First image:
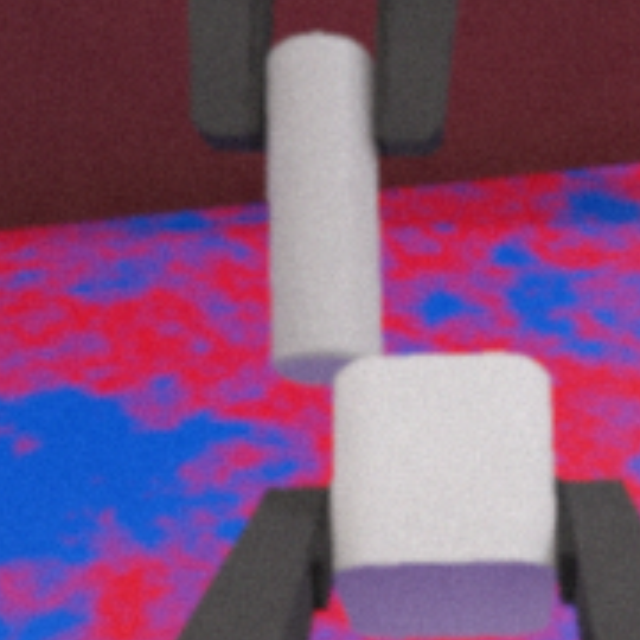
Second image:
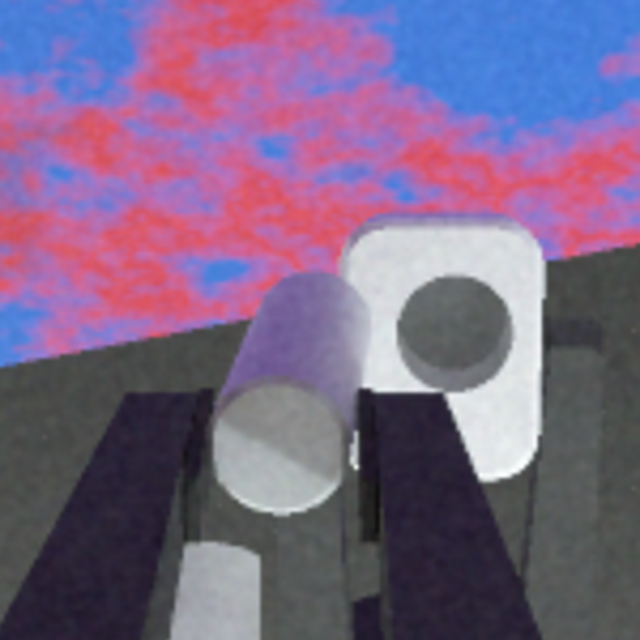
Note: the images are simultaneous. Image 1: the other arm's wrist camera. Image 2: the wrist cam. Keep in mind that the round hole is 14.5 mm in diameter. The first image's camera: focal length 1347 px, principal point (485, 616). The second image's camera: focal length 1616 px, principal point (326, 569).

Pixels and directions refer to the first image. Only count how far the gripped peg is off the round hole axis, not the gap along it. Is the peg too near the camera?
No
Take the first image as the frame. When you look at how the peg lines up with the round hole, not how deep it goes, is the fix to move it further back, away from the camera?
No
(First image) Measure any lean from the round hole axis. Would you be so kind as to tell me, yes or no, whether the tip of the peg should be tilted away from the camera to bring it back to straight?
No
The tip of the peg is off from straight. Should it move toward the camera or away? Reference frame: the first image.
toward
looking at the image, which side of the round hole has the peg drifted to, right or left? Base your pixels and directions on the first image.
left
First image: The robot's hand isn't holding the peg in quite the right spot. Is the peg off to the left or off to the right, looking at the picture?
It's off to the left.
